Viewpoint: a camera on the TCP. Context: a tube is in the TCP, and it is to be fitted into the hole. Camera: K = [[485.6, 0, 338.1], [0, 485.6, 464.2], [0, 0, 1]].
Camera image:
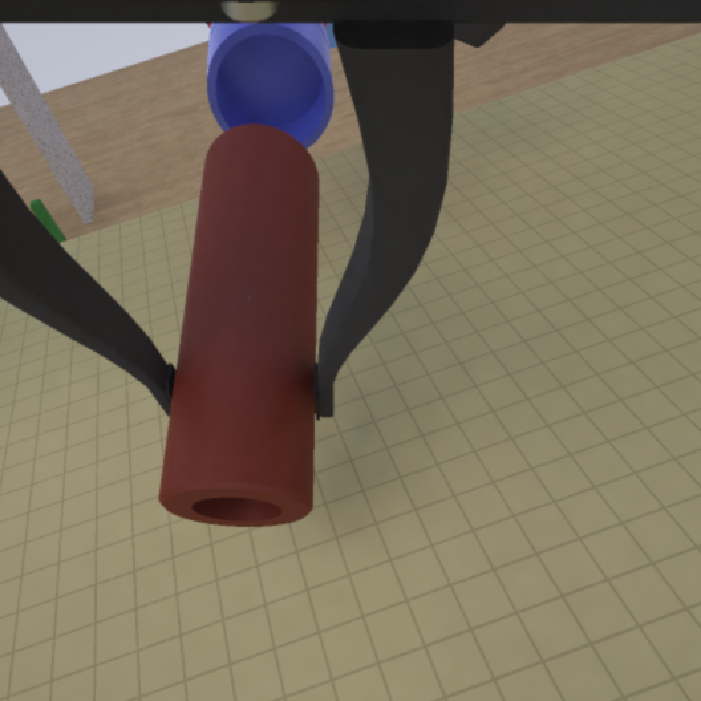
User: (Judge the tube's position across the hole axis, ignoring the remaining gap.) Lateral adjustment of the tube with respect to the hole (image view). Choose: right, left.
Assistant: Right
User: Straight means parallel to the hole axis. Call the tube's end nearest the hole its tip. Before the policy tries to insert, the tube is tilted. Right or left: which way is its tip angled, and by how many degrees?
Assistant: Right, 4 degrees
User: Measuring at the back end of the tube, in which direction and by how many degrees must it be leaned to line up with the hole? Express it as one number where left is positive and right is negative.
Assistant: -4°
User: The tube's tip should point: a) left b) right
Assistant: a
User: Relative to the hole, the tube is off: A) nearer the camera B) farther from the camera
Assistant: B
